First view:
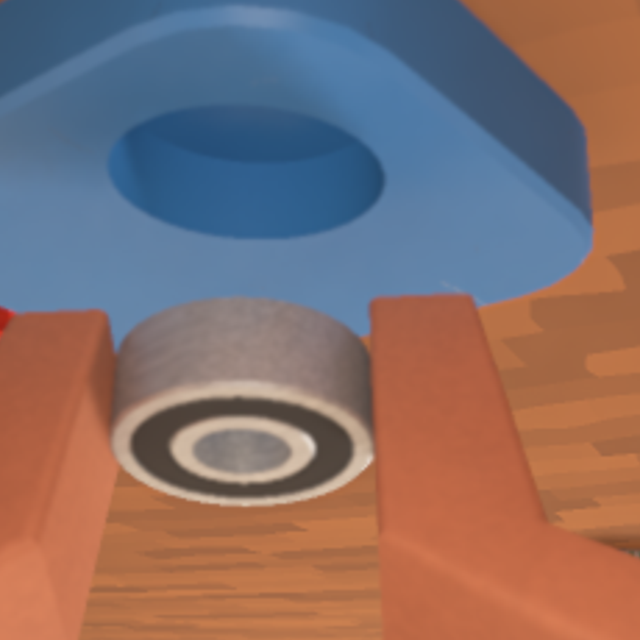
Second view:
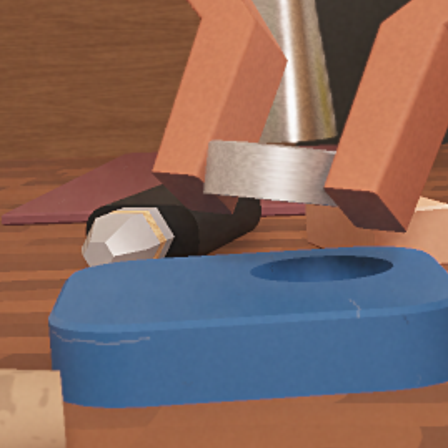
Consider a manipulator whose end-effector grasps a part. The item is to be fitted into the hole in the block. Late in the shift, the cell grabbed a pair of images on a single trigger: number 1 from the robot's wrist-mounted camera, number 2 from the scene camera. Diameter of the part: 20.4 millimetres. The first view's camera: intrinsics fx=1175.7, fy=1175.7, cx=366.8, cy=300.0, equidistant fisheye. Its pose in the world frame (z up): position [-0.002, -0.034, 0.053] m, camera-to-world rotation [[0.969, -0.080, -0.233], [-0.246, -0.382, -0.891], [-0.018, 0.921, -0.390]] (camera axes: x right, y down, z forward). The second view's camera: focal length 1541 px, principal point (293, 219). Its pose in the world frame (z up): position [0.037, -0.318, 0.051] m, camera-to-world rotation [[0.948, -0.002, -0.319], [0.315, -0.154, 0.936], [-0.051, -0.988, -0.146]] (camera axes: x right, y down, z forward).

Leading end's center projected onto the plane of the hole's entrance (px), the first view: (251, 239)
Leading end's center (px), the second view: (276, 200)
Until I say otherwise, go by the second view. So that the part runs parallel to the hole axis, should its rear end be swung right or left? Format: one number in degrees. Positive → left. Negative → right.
8.7
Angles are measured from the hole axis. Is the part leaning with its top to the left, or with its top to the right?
Top to the right
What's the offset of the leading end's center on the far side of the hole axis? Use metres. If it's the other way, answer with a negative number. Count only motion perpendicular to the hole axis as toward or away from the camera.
-0.0085
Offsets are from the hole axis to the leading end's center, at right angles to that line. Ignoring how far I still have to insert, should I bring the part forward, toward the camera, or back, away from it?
I should bring it back.
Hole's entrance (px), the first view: (245, 179)
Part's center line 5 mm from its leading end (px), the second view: (279, 164)
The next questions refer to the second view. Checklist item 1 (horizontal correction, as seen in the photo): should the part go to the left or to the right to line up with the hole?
Right
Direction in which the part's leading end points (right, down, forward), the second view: [-0.10, 0.99, 0.01]
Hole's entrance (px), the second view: (321, 268)
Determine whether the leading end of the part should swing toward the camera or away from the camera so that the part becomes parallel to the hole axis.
Away
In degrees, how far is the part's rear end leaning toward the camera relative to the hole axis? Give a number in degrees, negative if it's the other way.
-8.1
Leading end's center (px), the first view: (243, 369)
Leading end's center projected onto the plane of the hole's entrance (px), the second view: (280, 280)
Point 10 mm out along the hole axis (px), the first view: (237, 301)
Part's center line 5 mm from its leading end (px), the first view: (242, 425)
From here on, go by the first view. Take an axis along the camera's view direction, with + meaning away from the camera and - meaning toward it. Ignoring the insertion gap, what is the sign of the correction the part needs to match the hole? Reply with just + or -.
-
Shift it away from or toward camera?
Toward
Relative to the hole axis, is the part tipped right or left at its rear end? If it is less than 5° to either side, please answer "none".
none
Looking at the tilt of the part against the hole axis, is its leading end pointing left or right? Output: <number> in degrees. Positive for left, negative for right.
1.6
